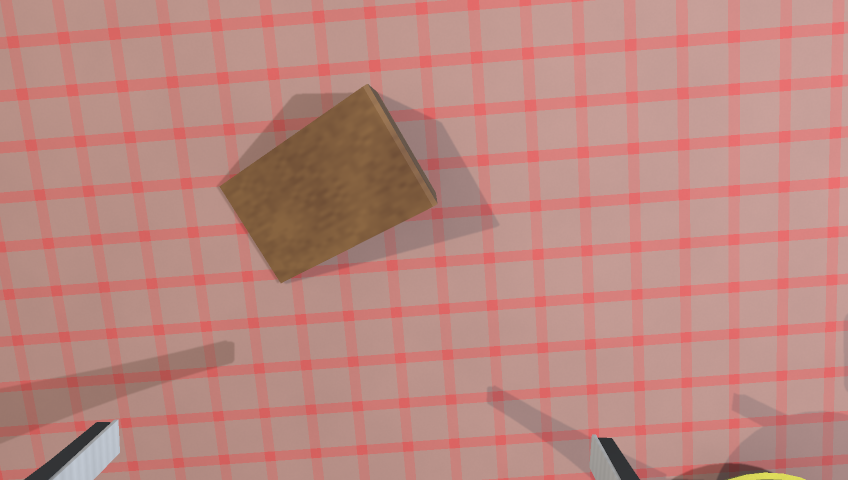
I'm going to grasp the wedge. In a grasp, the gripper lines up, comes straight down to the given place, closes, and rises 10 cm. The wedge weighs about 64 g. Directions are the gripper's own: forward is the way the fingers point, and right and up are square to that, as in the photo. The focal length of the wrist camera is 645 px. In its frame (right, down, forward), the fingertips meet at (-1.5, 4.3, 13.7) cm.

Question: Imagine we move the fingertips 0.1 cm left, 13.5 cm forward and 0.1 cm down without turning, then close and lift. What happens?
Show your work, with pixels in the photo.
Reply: Open fingertips: (269, 289) and (507, 296)
Their height above the table: 2.5 cm
Way in: clear.
Between the pads: nothing. They close 1.5 cm to the side of it.
Answer: The fingers miss it, and close on air.

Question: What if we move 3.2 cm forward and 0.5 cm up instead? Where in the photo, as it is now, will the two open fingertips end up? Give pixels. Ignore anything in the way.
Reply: (176, 362) and (561, 374)

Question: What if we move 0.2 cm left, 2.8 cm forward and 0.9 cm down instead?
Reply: (165, 417) and (554, 429)

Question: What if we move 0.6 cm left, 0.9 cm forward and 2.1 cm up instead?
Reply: (105, 326) and (557, 340)

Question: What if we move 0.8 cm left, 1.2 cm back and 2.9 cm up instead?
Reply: (41, 318) and (576, 335)
